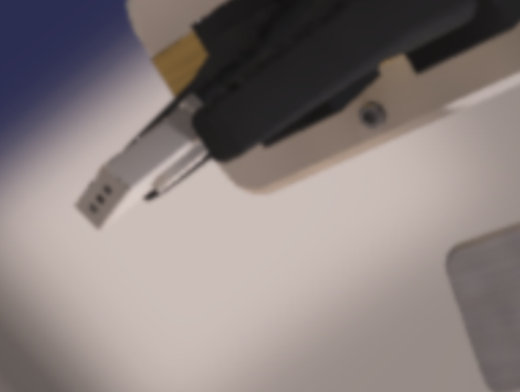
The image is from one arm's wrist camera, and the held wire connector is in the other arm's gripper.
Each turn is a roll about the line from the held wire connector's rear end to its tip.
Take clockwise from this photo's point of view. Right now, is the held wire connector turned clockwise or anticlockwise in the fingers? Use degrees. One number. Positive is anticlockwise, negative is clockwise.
18.2
